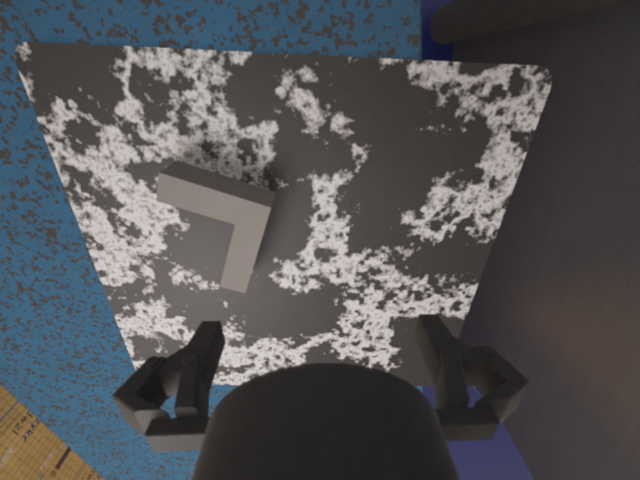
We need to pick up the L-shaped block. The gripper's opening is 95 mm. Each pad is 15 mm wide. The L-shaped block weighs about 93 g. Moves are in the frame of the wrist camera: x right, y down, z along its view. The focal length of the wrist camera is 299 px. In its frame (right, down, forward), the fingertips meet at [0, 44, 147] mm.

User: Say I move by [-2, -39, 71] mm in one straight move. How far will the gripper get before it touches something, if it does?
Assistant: All the way

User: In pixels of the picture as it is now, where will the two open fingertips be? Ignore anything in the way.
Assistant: [252, 248] and [382, 244]

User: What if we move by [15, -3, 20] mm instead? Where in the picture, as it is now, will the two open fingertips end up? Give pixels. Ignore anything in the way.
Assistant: [261, 315] and [432, 310]

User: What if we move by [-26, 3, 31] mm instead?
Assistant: [196, 320] and [356, 315]

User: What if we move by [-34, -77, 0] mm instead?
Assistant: [154, 174] and [348, 169]

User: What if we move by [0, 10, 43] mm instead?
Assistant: [245, 326] and [394, 321]
